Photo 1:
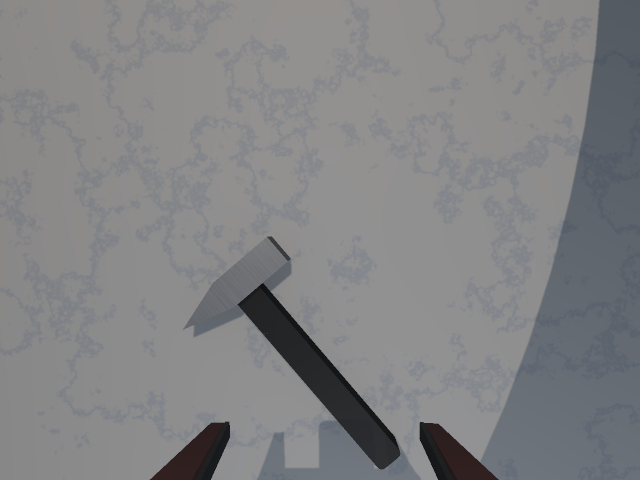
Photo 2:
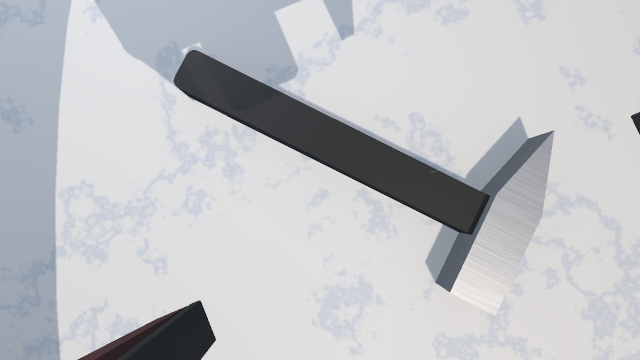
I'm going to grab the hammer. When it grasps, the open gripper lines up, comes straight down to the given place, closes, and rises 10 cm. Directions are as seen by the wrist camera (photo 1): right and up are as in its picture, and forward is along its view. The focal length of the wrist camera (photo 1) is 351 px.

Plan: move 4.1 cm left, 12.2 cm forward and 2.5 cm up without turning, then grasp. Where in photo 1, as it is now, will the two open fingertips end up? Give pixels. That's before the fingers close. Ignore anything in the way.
[216, 297] and [309, 297]

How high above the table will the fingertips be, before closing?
1.2 cm

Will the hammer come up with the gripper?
No.

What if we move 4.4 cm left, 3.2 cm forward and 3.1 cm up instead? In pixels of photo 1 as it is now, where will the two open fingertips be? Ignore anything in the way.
[146, 316] and [295, 316]

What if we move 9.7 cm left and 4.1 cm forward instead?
[39, 380] and [179, 380]

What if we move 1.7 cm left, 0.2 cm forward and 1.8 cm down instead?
[181, 478] and [366, 479]

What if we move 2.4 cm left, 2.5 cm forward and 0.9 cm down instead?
[187, 419] and [343, 419]

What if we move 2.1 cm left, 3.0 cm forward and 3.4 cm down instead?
[199, 472] and [350, 473]

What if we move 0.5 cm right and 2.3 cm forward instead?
[256, 399] and [415, 399]

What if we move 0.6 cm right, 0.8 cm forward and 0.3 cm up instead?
[253, 409] and [430, 409]
